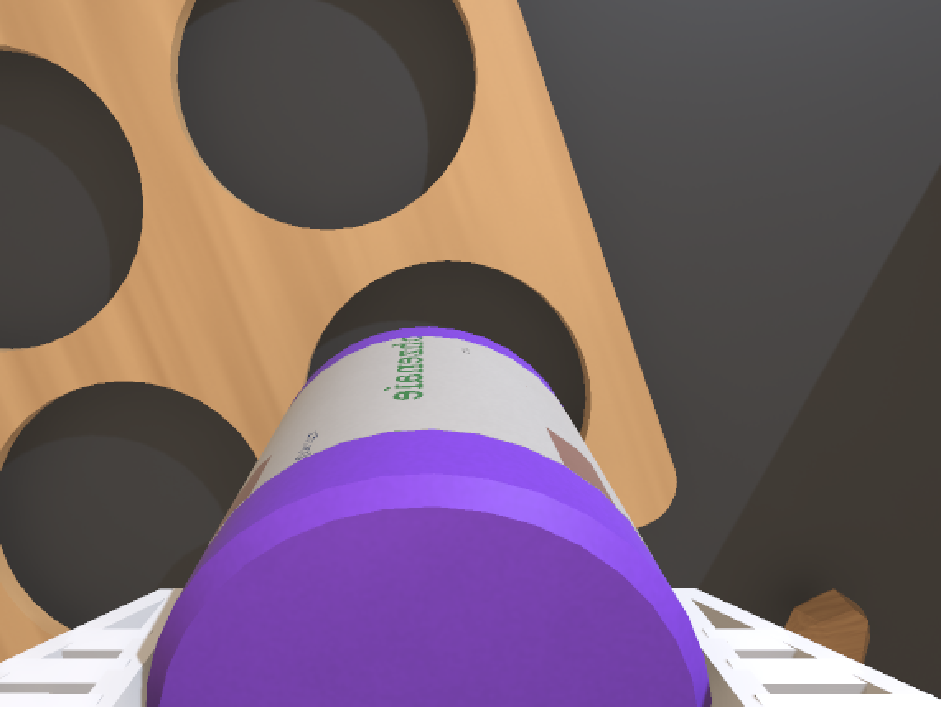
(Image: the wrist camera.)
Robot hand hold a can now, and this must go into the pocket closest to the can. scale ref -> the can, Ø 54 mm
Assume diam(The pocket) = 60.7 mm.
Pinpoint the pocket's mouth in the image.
[447, 405]
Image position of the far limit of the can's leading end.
[451, 585]
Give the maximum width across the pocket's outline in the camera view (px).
289 px
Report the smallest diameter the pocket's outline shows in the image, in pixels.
281 px
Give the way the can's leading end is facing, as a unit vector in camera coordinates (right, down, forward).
[0.01, -0.21, 0.98]
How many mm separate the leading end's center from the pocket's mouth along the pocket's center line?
Can't tell exactly when looking along the axis: roughly 8 to 23 mm. A side view would settle it.
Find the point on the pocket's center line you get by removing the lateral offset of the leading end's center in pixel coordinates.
[454, 428]
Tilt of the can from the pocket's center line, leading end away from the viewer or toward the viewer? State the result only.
toward
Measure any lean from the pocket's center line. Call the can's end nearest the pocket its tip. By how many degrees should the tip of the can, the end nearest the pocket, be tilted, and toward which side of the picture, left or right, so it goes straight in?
3.4° to the left
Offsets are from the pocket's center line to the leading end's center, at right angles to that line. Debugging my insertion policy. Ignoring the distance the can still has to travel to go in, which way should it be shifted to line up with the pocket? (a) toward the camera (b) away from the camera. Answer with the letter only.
a
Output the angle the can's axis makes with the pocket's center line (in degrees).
7.2 degrees
